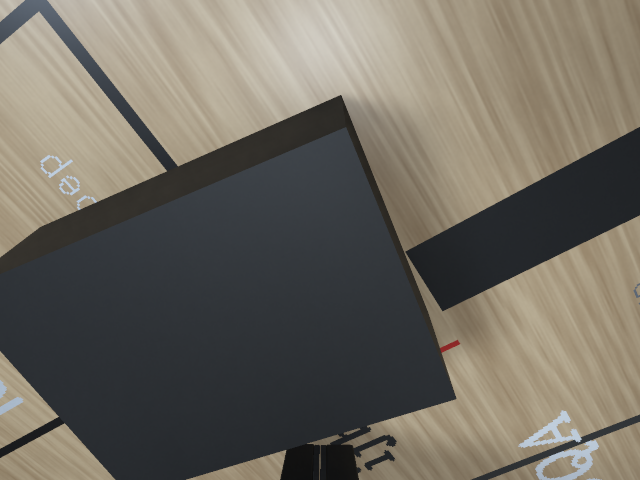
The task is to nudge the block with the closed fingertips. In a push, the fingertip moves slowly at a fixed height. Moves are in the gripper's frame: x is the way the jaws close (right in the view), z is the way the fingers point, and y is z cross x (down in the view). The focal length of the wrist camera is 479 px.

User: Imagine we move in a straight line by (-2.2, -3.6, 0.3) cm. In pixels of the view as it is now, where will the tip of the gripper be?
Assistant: (228, 356)

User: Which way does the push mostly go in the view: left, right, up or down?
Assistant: up

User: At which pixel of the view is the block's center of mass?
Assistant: (230, 305)

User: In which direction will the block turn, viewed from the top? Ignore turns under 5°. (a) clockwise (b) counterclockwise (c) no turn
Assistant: a

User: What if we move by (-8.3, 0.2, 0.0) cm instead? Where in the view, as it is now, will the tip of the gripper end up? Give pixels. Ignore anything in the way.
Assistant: (9, 465)
